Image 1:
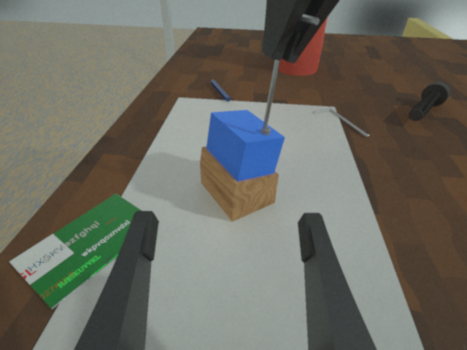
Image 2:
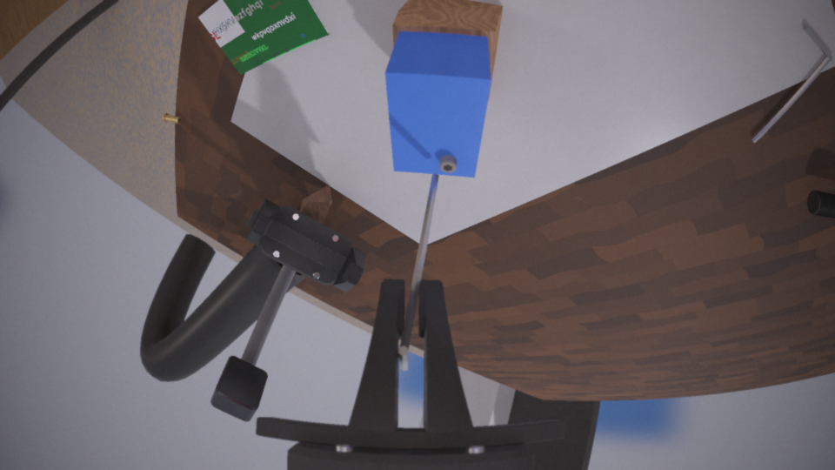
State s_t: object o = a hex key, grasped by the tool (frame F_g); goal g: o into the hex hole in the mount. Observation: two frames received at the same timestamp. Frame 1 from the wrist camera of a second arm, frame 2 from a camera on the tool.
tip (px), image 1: (264, 128)
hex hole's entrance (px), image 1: (266, 128)
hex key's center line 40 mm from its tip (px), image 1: (275, 70)
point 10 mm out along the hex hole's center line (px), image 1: (269, 115)
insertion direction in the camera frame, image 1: [-0.17, 0.82, 0.55]
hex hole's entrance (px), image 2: (448, 167)
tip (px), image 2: (435, 175)
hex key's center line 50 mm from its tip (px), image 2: (414, 290)
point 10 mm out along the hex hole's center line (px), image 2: (446, 187)
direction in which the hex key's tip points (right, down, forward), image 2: [0.16, -0.83, 0.53]
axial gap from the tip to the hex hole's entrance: 2 mm
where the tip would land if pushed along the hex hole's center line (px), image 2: (435, 172)
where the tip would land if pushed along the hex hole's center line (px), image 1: (264, 131)
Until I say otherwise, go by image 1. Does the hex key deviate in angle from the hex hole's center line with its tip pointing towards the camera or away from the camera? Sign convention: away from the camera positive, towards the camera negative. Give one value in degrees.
1
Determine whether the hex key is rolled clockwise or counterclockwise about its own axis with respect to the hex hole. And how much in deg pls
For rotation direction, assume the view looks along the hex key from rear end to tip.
Unclear from this view: probably between 29 deg clockwise and 5 deg counterclockwise. A closer look or another angle would help.
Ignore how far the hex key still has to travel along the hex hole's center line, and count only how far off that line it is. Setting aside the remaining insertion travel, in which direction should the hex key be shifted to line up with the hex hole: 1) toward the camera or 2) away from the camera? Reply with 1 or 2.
2
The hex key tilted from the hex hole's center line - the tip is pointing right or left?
right
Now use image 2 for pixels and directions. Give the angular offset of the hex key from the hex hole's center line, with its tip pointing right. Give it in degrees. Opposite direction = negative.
3
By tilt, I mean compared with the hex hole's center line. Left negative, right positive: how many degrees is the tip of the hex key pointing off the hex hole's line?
3°
